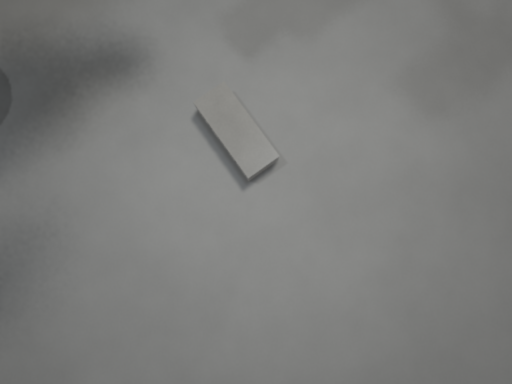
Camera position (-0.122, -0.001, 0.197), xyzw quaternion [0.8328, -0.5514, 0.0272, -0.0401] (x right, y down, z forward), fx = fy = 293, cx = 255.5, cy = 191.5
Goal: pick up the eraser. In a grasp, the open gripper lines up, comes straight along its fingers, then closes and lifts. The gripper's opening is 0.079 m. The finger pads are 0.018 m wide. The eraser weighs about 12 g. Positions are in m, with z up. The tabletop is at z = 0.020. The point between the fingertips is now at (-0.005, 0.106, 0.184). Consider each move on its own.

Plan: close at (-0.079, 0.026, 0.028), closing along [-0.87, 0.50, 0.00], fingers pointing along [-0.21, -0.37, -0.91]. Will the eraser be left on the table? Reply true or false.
false

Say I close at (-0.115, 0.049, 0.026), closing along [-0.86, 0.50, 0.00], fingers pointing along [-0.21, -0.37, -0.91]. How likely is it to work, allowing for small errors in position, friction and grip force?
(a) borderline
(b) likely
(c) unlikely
c

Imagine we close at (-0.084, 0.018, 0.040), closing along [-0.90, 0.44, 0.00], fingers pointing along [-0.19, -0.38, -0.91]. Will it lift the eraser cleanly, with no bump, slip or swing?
No

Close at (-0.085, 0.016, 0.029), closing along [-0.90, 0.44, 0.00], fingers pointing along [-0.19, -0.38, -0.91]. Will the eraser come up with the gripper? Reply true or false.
true

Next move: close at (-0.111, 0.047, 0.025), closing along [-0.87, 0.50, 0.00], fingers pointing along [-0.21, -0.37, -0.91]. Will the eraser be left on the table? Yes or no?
Yes
